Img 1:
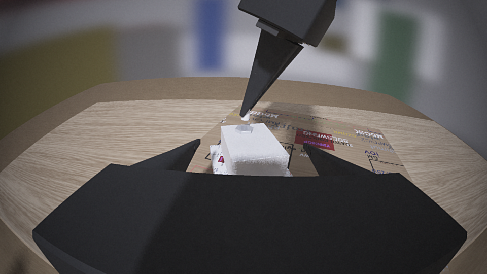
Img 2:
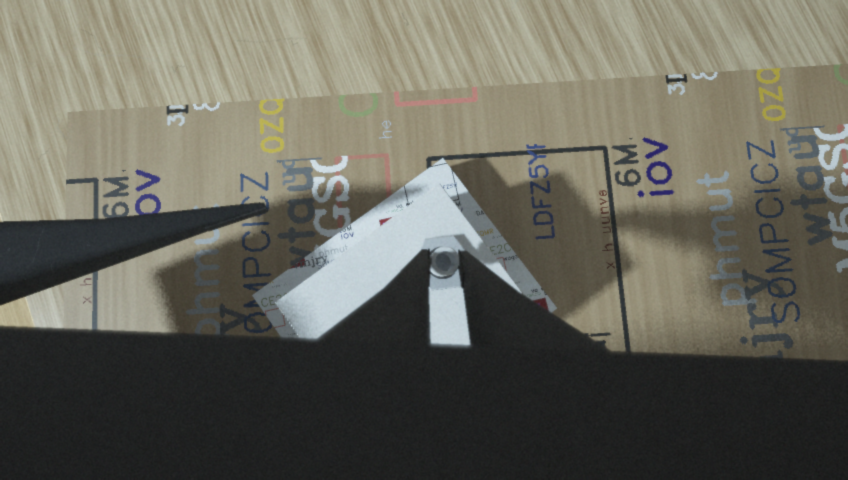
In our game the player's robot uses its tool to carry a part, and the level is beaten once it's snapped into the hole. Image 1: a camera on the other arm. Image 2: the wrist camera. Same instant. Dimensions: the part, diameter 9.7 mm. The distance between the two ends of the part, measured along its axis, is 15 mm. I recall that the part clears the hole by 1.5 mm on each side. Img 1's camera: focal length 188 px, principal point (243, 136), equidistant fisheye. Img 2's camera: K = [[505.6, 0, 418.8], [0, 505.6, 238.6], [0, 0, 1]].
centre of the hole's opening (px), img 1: (244, 127)
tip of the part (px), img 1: (245, 119)
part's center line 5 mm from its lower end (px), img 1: (245, 115)
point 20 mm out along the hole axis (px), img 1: (244, 112)
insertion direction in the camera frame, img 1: [-0.04, 0.88, 0.47]
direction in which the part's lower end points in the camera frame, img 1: [-0.08, 0.89, 0.45]
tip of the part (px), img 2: (441, 262)
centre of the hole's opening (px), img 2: (442, 262)
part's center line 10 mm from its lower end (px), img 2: (444, 261)
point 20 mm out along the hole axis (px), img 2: (445, 258)
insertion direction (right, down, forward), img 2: [0.00, 0.12, 0.99]
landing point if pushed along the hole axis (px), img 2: (440, 265)
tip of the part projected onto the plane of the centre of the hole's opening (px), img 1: (244, 128)
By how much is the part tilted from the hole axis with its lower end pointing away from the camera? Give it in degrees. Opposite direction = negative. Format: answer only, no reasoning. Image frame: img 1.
-2
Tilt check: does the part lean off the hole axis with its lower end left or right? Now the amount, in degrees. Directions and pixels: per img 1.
left, 2°
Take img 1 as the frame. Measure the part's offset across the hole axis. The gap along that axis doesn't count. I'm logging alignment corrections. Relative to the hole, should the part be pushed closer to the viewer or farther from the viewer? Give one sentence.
It should be pushed farther from the viewer.
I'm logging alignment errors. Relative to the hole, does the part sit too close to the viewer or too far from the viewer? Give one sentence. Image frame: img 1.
It sits too close to the viewer.
